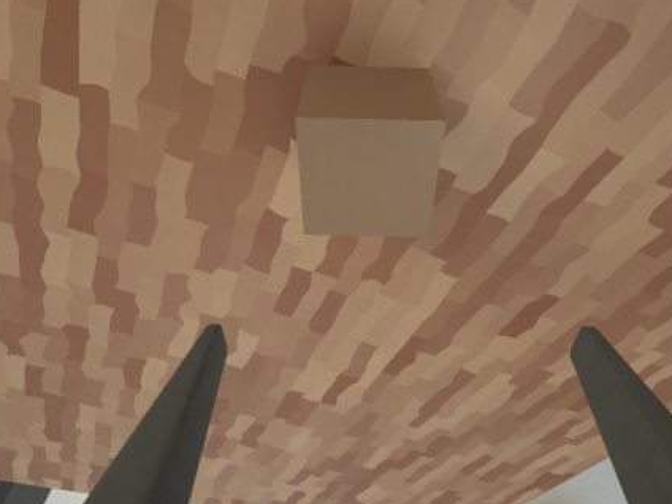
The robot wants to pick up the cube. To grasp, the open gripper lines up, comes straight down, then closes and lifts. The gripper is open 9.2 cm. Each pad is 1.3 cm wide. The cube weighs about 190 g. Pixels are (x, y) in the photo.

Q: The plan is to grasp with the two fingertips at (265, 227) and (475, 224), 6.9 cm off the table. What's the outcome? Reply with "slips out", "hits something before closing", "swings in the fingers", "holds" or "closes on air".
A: closes on air
